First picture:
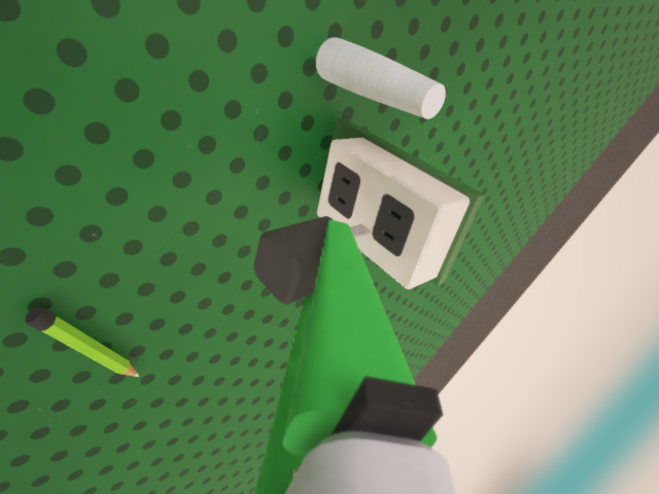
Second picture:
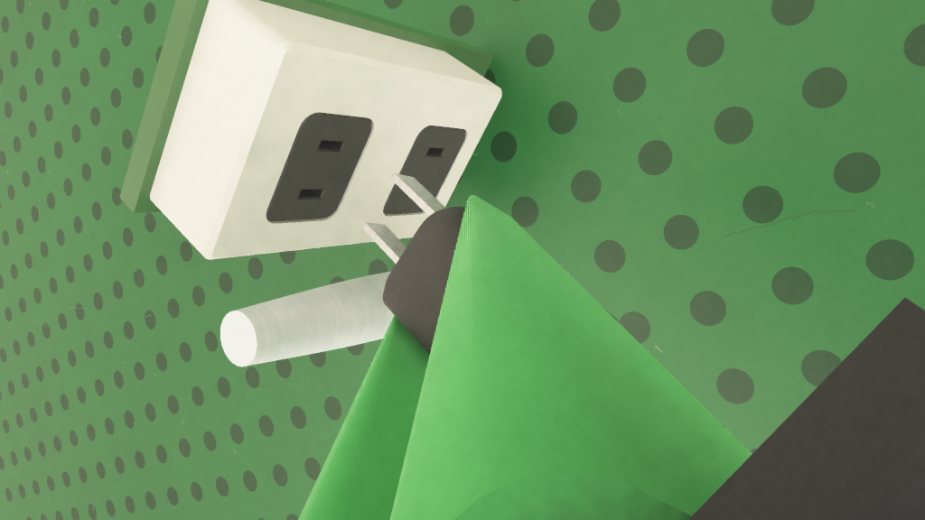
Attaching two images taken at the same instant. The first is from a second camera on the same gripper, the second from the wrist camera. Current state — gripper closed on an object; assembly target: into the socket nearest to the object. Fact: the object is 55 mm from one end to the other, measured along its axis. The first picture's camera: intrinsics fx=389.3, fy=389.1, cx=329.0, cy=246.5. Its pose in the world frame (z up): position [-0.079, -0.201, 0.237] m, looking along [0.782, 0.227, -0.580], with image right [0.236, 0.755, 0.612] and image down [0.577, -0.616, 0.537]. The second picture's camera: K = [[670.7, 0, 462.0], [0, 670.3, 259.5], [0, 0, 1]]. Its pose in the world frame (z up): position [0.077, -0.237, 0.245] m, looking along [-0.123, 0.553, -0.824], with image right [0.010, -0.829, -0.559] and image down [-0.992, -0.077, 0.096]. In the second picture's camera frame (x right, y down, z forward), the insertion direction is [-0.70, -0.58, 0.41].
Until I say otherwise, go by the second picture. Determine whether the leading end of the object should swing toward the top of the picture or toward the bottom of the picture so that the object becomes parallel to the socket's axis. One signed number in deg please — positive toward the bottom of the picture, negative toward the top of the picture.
4

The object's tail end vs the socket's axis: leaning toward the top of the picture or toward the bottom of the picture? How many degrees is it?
down, 4 degrees

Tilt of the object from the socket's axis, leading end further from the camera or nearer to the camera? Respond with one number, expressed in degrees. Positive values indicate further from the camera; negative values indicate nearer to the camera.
3

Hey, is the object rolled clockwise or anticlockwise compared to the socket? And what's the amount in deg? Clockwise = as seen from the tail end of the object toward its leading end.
clockwise, 6 degrees

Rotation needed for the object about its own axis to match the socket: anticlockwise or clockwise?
anticlockwise

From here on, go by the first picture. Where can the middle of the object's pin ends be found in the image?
(361, 238)

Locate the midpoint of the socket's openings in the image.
(391, 225)

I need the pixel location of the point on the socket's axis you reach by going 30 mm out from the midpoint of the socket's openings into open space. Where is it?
(348, 237)

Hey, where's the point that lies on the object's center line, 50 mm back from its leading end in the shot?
(282, 266)

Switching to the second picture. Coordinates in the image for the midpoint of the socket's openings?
(321, 170)

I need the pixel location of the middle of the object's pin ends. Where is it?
(386, 201)

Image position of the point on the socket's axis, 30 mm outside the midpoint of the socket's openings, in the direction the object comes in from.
(410, 246)

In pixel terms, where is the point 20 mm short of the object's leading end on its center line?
(444, 259)

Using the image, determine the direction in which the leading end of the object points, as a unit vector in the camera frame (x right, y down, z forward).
[-0.63, -0.62, 0.46]

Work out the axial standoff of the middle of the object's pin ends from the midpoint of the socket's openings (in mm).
19.0 mm

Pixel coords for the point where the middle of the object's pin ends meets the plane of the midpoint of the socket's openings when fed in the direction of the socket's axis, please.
(331, 155)

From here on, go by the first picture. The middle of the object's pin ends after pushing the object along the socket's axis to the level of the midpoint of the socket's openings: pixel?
(388, 230)

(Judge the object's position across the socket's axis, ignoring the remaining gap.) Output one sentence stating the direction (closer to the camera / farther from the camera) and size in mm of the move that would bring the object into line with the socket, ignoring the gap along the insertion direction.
Move it 3.6 mm closer to the camera.

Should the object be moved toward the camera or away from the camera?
toward the camera
